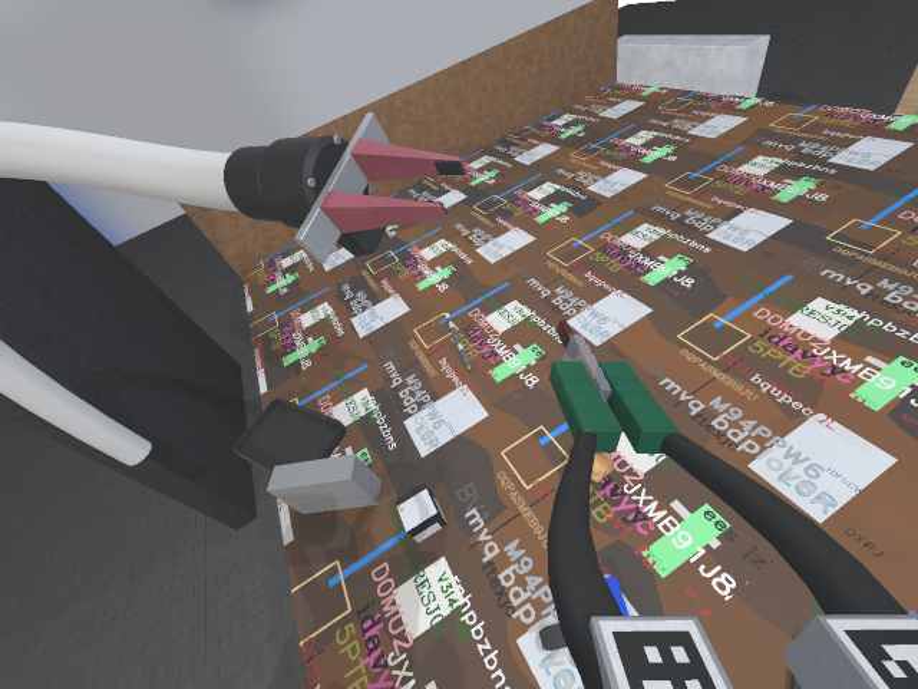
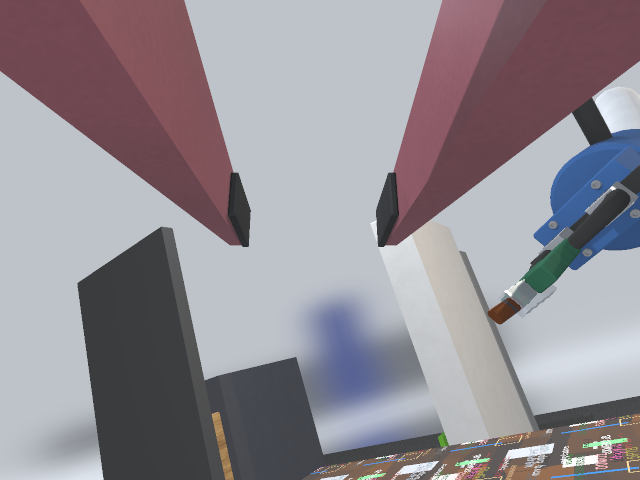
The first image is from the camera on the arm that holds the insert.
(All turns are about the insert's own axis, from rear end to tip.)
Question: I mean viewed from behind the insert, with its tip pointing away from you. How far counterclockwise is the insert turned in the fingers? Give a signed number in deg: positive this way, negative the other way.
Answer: -9
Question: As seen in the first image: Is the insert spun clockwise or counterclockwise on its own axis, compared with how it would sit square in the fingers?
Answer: clockwise
